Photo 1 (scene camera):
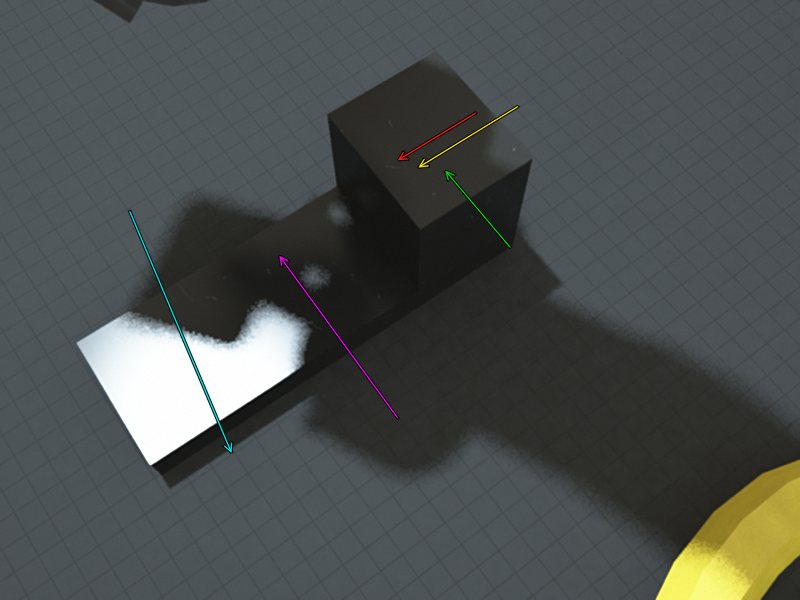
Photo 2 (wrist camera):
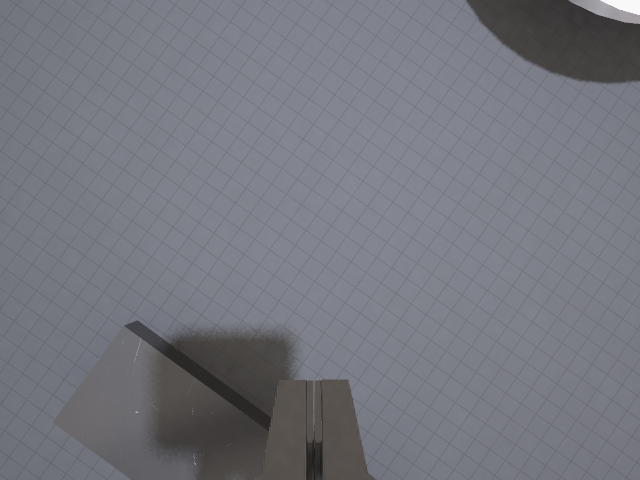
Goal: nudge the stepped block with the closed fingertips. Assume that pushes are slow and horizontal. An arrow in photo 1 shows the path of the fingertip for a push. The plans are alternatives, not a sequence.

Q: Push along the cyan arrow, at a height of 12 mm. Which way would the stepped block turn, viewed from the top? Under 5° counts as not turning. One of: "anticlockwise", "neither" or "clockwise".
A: anticlockwise

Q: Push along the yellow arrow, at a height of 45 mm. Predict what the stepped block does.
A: It slides along with almost no turn.

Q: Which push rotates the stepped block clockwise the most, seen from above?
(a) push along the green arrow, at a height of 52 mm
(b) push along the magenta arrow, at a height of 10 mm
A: (b)
